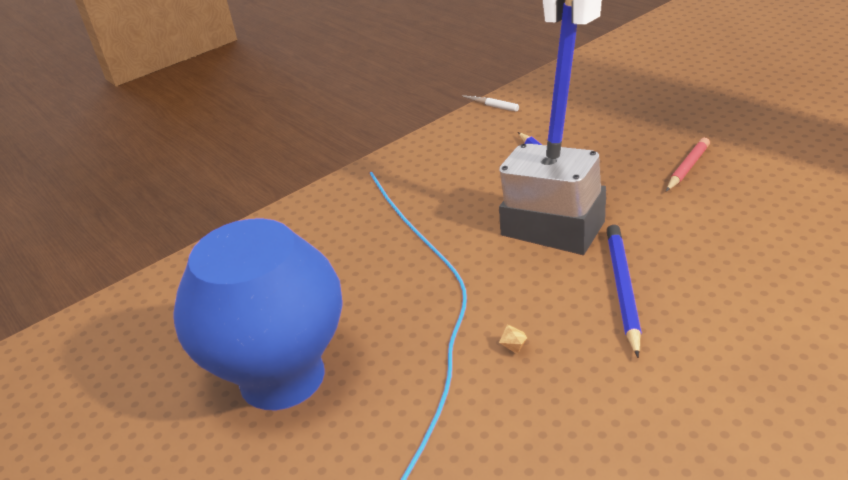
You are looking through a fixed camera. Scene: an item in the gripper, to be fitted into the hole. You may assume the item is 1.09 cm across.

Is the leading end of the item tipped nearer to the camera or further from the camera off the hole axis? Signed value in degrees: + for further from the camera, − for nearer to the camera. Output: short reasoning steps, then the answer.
If it were straight, the item would be seen about 61° from end-on
It's seen about 60° from end-on
Its tail end leans 61 - 60 = 1° nearer to the camera, so its leading end points further from the camera
Final answer: 1
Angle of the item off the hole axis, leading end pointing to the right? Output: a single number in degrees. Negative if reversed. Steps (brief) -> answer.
Leading end at (552, 156)
50 mm back along its center line: (560, 96)
If it were straight, that would be at (546, 96)
The difference has a component of 13.3 px to the right
At about 1.4 px/mm, that's 13.3 / 1.4 = 9.5 mm
Its tail end leans asin(9.5 / 50) = 11° that way, so its leading end points to the left
Final answer: -11
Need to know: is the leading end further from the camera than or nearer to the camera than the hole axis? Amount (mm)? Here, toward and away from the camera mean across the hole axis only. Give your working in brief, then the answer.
Leading end at (552, 156), hole at (548, 160)
Gap along the axis ≈ 4.7 mm
Pushed straight in, it lands at (553, 161)
Its miss has a component of 1.3 px nearer to the camera
Scale that way ≈ 0.65 px/mm
Offset = 1.3 / 0.65 = 2.0 mm
Final answer: 2.0 mm nearer
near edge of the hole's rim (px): (549, 164)
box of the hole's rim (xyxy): [540, 156, 556, 164]
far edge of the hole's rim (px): (548, 156)
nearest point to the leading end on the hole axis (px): (548, 155)
